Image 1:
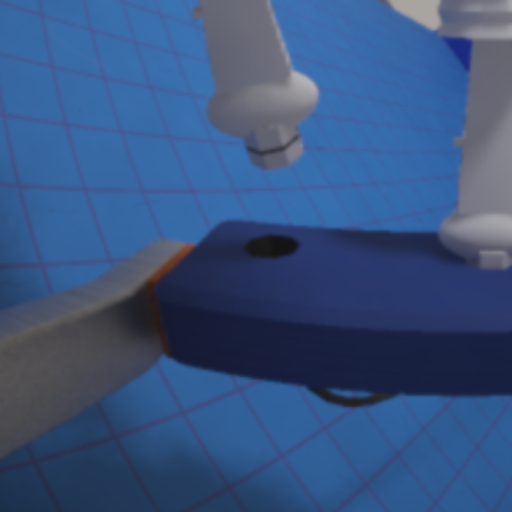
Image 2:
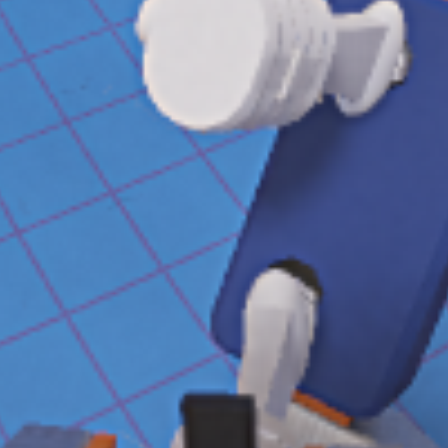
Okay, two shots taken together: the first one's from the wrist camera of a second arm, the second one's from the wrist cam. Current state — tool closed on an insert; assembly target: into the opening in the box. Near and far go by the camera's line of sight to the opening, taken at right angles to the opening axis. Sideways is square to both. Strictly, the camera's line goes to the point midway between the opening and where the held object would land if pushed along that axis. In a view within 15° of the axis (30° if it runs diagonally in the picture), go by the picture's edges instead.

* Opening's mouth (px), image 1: [271, 246]
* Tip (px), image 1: [277, 153]
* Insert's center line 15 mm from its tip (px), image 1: [254, 78]
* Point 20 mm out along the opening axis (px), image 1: [262, 148]
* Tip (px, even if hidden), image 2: [284, 304]
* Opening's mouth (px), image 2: [291, 290]
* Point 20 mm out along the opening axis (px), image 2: [239, 313]
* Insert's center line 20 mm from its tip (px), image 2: [268, 367]
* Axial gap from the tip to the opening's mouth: 21.2 mm
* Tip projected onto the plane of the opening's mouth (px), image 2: [336, 279]
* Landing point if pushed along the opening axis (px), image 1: [287, 263]
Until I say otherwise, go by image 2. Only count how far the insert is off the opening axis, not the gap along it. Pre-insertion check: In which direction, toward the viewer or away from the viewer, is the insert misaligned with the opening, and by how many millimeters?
Toward the viewer, 8.1 mm
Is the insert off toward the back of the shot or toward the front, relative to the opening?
Toward the front
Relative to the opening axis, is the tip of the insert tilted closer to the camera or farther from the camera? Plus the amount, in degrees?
10 deg farther
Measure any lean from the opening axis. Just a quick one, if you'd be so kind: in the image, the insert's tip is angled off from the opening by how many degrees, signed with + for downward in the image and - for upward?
-19°
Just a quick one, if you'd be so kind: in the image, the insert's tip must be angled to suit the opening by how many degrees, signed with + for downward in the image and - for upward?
+19°
